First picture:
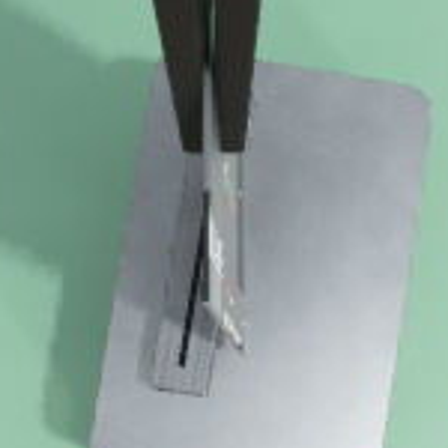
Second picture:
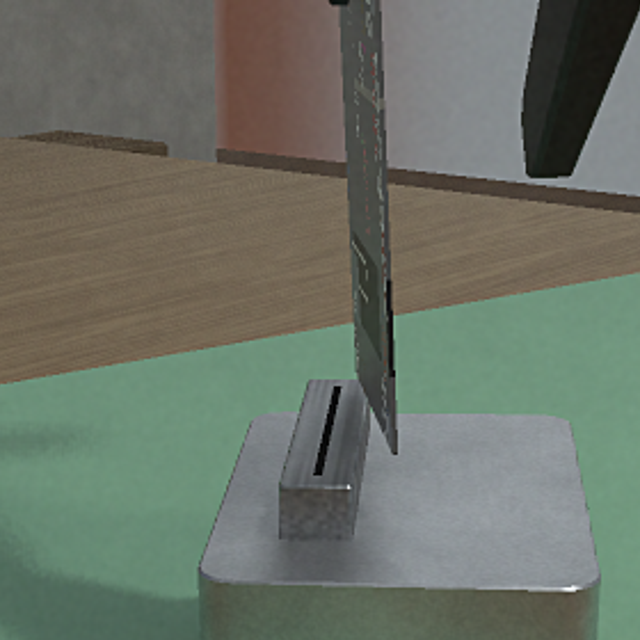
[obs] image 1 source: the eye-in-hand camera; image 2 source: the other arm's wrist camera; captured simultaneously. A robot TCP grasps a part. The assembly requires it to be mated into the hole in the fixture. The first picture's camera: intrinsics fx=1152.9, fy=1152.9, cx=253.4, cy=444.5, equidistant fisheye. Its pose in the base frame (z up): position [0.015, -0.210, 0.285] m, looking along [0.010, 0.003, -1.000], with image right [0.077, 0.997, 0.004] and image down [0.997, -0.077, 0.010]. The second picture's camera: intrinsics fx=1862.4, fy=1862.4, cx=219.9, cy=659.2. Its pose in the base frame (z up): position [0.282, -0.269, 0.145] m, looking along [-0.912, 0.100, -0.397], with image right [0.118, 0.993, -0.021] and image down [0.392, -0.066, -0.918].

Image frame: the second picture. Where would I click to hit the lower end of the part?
(375, 411)
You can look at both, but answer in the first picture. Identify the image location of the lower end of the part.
(244, 224)
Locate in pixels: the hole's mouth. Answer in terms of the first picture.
(203, 234)
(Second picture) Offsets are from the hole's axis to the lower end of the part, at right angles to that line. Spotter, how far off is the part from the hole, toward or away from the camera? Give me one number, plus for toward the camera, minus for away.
-2.7 mm
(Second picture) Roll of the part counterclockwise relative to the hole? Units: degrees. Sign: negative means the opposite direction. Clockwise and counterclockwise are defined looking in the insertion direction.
9
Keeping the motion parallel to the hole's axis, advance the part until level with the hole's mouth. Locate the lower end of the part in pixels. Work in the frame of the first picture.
(244, 226)
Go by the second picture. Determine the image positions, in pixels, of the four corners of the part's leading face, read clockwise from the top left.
(356, 376), (361, 376), (397, 452), (391, 453)
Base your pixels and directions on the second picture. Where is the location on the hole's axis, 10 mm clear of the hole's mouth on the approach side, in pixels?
(328, 371)
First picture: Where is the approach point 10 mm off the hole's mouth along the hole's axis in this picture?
(200, 226)
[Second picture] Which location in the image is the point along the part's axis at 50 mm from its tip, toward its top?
(362, 115)
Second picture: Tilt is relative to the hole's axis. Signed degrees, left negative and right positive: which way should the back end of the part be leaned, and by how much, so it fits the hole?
+3°
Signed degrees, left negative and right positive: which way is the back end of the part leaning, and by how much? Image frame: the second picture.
-3°
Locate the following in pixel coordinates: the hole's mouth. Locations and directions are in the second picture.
(328, 427)
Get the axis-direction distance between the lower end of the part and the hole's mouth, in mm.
2.0 mm
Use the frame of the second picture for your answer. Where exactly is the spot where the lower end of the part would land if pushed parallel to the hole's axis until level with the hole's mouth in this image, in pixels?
(375, 423)
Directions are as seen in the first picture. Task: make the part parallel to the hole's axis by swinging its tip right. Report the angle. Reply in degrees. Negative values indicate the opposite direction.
-3
